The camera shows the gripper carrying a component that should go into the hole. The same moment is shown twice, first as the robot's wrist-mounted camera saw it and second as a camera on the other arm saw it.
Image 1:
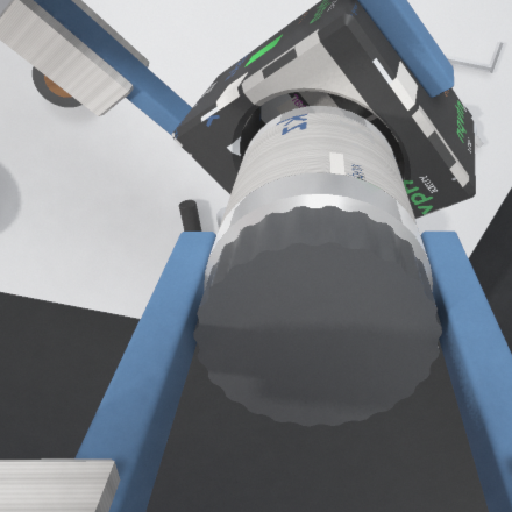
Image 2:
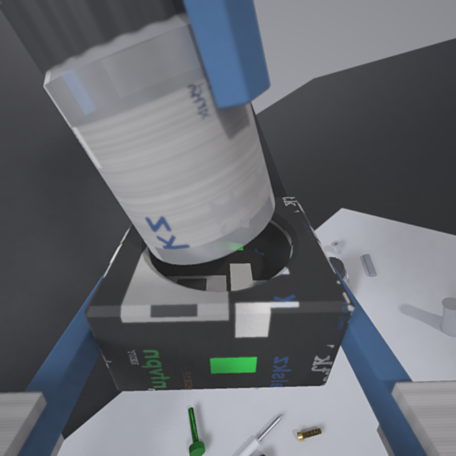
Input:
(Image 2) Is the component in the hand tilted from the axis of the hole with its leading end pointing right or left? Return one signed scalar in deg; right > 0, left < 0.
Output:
18
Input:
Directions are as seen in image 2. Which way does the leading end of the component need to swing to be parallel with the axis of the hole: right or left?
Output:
left
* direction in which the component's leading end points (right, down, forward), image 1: [-0.01, -0.46, 0.89]
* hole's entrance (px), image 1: (318, 169)
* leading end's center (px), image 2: (211, 220)
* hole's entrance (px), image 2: (220, 235)
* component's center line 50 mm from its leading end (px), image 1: (318, 281)
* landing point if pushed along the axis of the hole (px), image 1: (324, 164)
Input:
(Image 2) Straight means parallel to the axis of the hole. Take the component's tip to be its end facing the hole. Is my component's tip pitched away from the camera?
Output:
Yes.
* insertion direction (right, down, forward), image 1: [0.21, -0.64, 0.74]
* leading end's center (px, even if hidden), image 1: (319, 177)
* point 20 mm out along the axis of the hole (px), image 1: (303, 211)
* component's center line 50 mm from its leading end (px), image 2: (145, 69)
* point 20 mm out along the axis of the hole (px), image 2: (219, 186)
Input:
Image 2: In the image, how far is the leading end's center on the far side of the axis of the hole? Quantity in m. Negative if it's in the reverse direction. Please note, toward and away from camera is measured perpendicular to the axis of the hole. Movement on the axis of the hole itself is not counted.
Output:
-0.0008
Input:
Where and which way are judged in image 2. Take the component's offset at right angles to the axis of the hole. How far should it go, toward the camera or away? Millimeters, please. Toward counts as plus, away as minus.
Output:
-0.8 mm
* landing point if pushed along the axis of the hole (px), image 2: (212, 236)
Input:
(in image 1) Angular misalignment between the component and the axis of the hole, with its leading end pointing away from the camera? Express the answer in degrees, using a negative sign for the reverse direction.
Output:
16
